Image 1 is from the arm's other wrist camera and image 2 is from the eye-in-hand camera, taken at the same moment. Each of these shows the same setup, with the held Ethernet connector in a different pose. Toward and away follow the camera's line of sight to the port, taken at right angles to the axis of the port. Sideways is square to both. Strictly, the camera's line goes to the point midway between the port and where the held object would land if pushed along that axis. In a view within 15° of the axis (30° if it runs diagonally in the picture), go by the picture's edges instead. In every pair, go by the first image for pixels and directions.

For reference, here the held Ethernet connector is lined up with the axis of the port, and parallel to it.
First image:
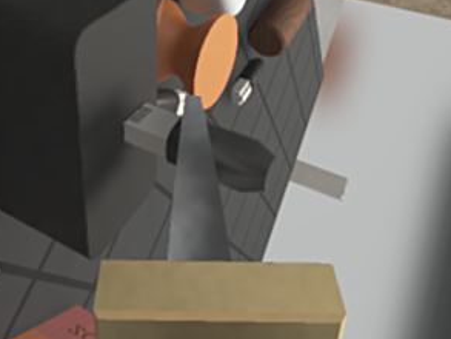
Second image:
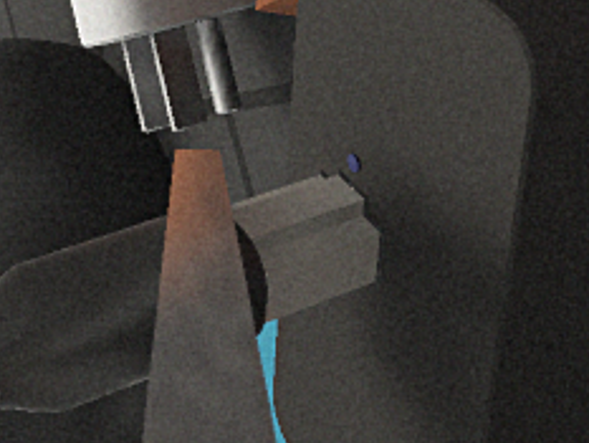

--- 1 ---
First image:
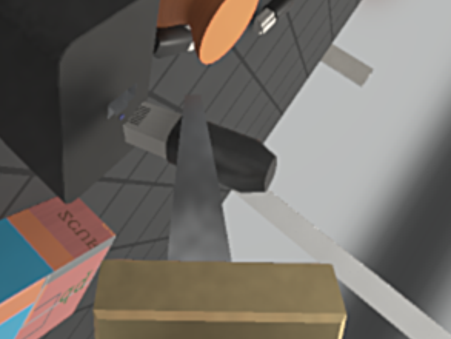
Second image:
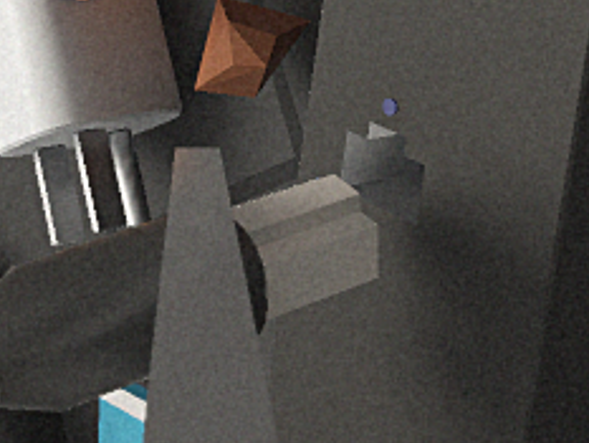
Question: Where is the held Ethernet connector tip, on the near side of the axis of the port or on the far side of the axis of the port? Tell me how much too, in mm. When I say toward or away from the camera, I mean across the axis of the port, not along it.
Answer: Near side, 5 mm

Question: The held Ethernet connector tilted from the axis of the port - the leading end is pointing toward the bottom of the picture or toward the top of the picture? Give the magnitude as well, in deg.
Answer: Down, 16°

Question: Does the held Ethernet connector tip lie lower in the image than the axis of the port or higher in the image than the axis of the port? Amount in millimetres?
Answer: Lower, 2 mm

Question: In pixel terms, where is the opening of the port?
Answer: (122, 100)

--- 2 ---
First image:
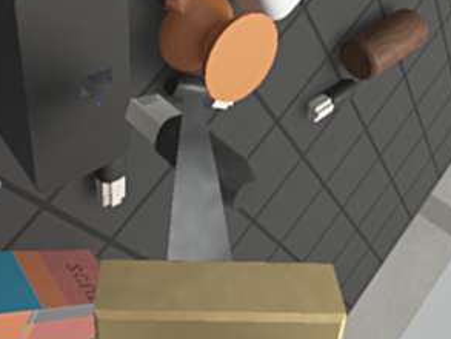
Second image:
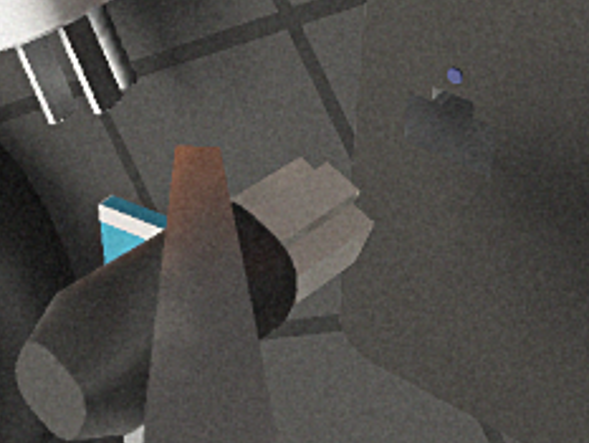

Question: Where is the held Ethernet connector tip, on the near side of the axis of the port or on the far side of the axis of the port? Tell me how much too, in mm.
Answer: Far side, 2 mm

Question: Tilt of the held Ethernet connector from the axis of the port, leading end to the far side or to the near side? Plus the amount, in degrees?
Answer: Near side, 6°

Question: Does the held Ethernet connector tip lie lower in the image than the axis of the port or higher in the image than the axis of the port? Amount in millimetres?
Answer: Higher, 4 mm

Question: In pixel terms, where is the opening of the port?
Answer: (96, 82)
